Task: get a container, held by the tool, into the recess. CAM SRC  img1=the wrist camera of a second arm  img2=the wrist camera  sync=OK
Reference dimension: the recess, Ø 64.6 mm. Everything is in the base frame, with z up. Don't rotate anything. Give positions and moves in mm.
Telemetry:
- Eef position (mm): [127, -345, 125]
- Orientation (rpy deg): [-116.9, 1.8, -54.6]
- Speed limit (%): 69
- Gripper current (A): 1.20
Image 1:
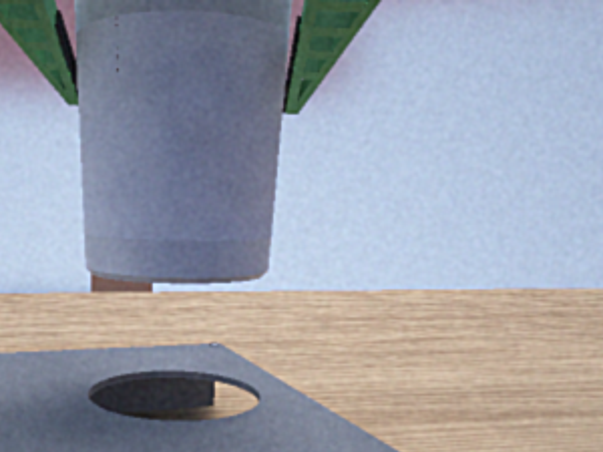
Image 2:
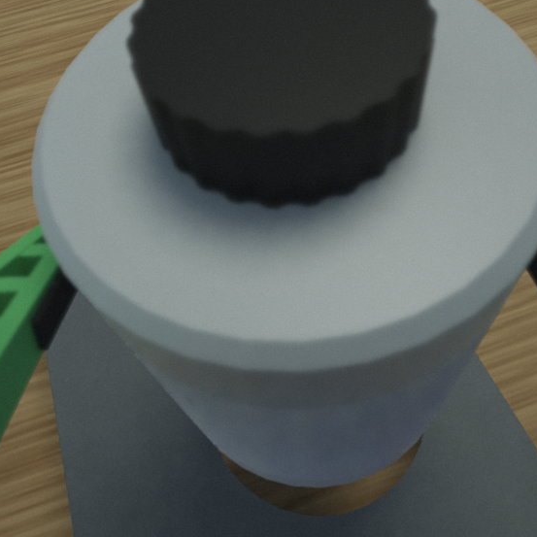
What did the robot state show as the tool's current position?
[127, -345, 125]

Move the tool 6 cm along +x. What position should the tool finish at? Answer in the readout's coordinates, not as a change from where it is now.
[187, -345, 125]
